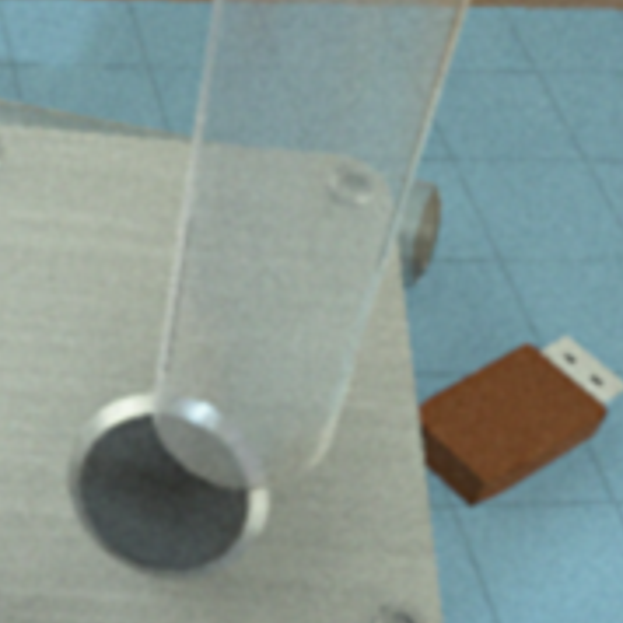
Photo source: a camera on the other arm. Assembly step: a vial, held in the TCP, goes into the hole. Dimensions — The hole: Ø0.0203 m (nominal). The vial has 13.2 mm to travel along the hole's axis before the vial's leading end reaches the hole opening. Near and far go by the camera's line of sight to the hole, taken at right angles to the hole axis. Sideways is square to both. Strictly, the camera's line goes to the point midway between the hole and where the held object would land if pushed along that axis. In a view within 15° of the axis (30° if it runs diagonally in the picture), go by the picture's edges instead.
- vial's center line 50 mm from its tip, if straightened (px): x=395, y=148
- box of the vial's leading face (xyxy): [161, 354, 322, 486]
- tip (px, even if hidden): x=241, y=418
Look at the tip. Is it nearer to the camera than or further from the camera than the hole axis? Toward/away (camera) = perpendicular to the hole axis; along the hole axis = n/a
further
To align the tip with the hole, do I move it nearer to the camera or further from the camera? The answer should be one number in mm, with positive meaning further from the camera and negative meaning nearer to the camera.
-4.6
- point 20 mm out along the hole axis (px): x=209, y=405
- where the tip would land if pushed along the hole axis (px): x=212, y=469
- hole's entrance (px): x=168, y=484
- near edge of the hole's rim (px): x=129, y=553
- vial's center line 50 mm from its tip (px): x=317, y=91
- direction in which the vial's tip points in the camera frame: [0.02, 0.58, 0.81]
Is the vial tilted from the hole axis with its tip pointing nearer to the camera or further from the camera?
nearer
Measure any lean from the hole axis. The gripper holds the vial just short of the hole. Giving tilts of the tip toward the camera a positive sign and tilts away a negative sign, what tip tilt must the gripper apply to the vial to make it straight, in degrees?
-2.8°
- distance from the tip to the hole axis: 5.8 mm
